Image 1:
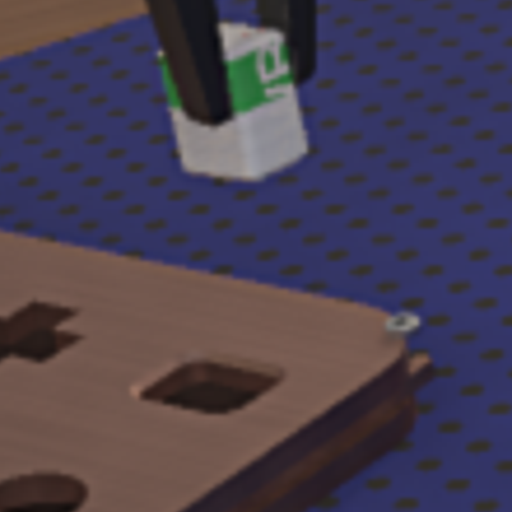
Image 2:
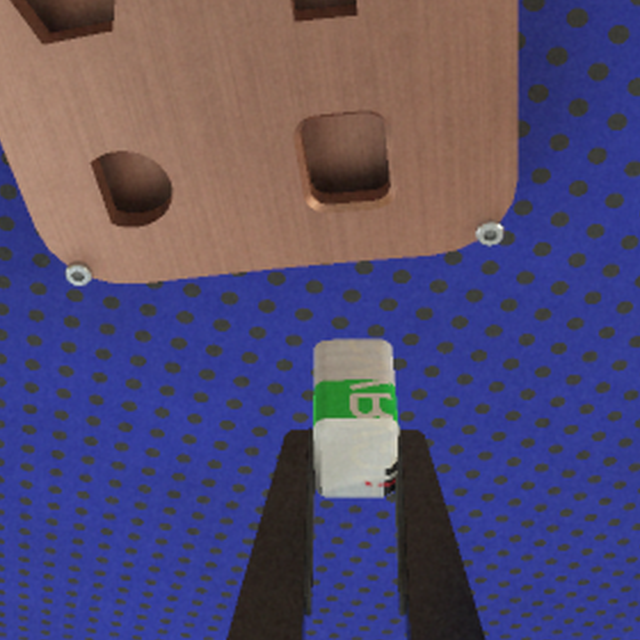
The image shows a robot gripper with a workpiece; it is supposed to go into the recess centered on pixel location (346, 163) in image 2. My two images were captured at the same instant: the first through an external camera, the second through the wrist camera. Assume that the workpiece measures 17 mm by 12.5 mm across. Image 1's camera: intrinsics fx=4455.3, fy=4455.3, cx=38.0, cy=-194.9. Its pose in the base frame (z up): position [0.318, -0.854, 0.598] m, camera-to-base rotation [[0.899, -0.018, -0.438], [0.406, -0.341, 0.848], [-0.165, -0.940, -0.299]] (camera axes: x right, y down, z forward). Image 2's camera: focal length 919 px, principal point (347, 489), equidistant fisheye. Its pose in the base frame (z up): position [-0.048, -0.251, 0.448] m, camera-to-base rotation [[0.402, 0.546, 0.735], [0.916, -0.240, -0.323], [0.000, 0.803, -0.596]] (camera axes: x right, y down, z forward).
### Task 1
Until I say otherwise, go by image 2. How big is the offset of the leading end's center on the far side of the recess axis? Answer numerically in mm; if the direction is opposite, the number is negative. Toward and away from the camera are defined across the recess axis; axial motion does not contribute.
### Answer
16.1
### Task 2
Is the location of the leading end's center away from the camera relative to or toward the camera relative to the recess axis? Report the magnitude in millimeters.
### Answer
away, 16.1 mm
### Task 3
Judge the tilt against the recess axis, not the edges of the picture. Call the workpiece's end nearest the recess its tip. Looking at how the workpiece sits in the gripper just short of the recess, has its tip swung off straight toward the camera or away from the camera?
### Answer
Its tip has swung 6° away from the camera.
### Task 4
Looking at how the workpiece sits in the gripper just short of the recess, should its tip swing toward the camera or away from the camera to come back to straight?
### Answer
Its tip should swing 6° toward the camera.
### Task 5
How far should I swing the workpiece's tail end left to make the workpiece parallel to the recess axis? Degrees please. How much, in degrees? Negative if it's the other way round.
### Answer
1
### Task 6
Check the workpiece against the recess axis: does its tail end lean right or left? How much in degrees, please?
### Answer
right, 1°
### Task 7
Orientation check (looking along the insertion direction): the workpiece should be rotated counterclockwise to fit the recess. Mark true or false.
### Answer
True
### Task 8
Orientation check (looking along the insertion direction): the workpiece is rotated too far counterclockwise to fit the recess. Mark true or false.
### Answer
False
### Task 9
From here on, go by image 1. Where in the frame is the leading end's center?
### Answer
(247, 165)
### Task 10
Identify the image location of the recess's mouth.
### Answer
(208, 381)
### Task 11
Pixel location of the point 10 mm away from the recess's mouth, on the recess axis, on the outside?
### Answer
(198, 323)
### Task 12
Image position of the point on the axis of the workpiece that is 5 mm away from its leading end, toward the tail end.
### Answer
(240, 134)
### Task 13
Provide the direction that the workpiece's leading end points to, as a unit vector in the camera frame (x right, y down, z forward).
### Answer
[0.22, 0.95, 0.21]
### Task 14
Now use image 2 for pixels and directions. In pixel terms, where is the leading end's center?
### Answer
(352, 376)
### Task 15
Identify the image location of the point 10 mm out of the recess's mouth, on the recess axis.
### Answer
(346, 194)
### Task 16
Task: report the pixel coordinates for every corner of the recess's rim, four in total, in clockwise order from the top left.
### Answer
(297, 123), (383, 114), (392, 202), (312, 209)
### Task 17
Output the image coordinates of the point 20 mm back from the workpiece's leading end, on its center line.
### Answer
(355, 462)
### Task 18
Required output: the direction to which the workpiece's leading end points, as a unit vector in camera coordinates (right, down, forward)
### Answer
[-0.02, -0.74, 0.68]
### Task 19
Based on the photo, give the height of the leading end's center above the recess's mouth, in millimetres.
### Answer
39.4 mm
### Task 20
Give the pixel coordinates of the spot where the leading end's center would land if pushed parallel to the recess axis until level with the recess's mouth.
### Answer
(352, 231)
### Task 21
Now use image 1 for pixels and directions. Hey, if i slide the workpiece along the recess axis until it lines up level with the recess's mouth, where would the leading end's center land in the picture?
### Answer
(285, 402)
